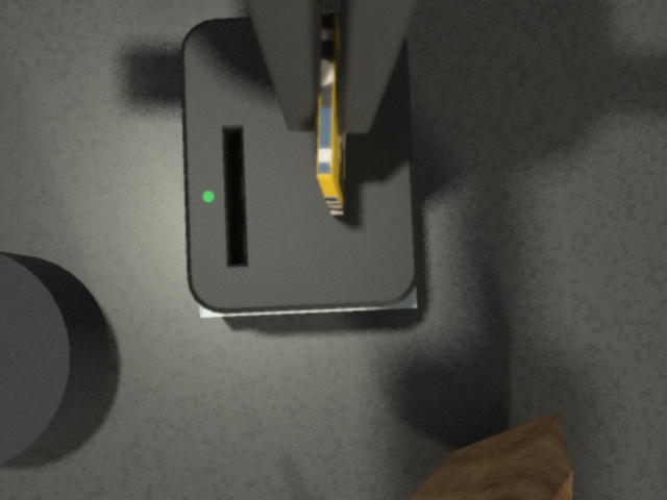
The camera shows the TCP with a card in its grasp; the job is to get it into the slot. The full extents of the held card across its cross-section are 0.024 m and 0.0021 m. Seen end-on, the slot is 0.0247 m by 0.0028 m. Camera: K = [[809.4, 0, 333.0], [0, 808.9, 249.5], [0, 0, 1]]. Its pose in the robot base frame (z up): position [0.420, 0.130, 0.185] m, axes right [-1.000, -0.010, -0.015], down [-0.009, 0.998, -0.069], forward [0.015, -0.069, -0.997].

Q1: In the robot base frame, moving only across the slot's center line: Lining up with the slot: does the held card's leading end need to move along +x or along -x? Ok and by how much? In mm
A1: 19 mm +x

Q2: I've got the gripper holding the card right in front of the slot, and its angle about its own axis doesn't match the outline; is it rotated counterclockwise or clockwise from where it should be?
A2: It's rotated 4° clockwise from where it should be.

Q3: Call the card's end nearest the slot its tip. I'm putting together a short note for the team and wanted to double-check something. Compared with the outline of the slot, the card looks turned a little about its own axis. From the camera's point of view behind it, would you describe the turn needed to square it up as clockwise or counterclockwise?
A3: Counterclockwise

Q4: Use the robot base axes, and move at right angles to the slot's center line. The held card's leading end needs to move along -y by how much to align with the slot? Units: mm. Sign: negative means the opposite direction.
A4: -8

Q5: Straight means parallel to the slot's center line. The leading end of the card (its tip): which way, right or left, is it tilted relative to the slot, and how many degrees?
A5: Right, 3°

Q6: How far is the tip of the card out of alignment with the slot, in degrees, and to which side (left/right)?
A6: 3 degrees, right

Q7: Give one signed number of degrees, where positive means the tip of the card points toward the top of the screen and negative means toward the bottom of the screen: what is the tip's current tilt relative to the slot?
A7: -3

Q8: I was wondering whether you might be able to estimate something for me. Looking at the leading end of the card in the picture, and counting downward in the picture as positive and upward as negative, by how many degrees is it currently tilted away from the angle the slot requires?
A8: +3°

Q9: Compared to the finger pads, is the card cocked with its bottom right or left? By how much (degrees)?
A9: 4 degrees right

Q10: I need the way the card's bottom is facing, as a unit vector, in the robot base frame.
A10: [-0.05, 0.06, -1.00]

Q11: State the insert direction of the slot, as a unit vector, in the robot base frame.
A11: [0.00, 0.00, -1.00]

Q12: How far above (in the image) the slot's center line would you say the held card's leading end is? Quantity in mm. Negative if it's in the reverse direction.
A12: 8

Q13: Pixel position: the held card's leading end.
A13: [339, 149]

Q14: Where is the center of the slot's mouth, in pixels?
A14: [235, 195]

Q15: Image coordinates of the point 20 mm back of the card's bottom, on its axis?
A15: [332, 116]

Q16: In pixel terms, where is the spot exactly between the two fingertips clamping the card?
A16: [328, 116]

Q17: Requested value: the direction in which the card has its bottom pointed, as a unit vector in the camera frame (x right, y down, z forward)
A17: [0.06, 0.13, 0.99]

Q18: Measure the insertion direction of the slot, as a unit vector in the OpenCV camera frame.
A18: [0.01, 0.07, 1.00]

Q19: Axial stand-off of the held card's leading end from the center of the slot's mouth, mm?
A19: Can't tell exactly from nearly end-on: probably 0 to 4 mm. A side view would settle it.

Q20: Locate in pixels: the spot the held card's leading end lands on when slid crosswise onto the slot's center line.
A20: [234, 194]

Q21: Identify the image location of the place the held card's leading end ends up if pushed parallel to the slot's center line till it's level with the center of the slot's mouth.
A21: [339, 150]

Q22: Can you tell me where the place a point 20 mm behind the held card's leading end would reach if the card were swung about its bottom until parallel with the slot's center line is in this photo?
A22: [338, 124]

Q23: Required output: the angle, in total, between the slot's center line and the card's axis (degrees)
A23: 4
